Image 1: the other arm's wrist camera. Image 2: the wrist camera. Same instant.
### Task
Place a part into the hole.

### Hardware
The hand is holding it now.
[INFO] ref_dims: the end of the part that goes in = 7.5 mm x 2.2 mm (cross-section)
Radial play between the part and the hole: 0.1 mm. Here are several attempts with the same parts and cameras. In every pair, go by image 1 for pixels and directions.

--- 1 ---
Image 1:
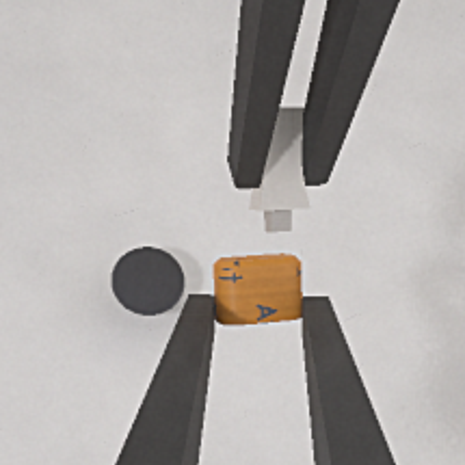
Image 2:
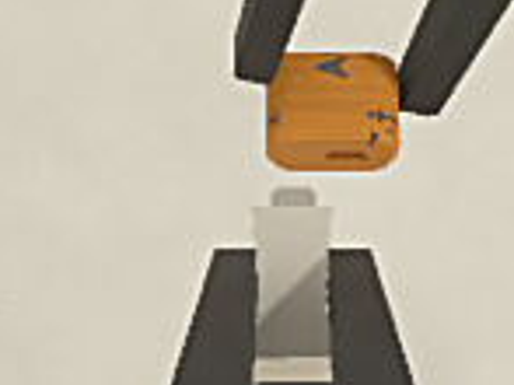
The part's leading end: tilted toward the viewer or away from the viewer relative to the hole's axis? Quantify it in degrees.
0 deg
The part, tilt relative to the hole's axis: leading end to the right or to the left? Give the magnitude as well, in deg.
0 deg
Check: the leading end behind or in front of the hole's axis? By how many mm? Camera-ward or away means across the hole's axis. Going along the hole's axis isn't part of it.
Behind, 2 mm

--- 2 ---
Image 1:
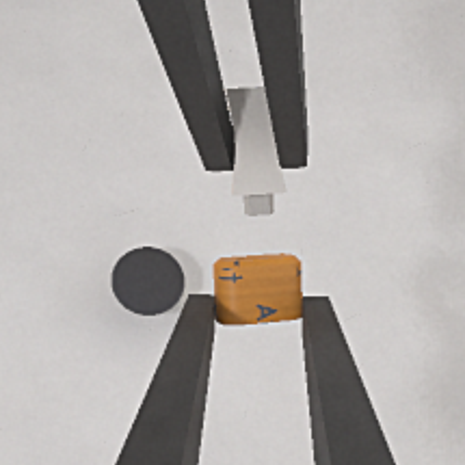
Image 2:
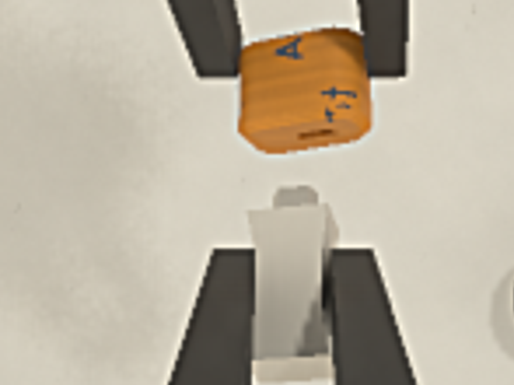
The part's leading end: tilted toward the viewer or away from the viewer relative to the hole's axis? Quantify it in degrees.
Away, 6 deg
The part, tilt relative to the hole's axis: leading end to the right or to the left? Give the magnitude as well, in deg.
Right, 1 deg
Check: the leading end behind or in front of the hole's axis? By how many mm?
In front, 3 mm

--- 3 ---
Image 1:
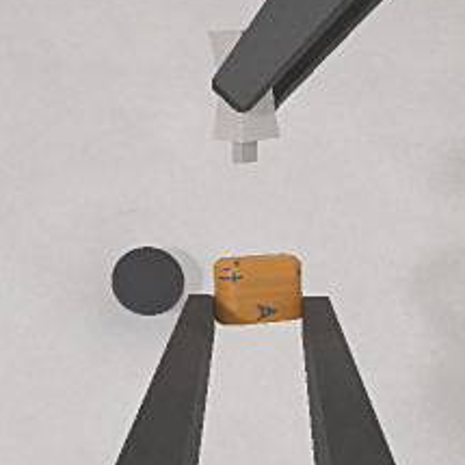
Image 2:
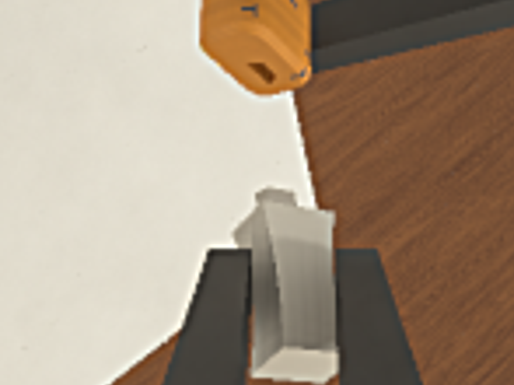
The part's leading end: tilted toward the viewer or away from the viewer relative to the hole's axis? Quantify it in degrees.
Away, 9 deg
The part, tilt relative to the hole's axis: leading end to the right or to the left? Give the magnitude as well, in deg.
Left, 1 deg
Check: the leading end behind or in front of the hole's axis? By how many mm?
In front, 3 mm

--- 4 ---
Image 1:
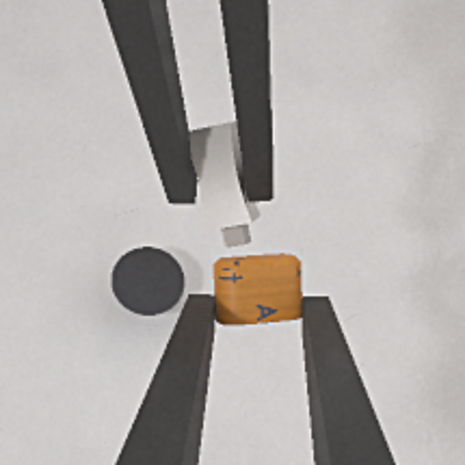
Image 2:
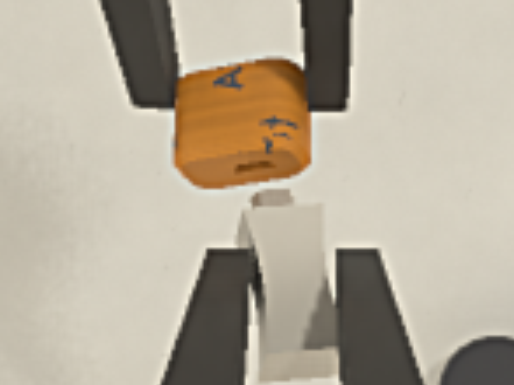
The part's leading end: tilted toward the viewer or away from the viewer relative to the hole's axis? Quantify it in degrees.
Away, 3 deg
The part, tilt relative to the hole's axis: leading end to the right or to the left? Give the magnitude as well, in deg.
Right, 10 deg
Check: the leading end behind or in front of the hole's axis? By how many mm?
Behind, 4 mm
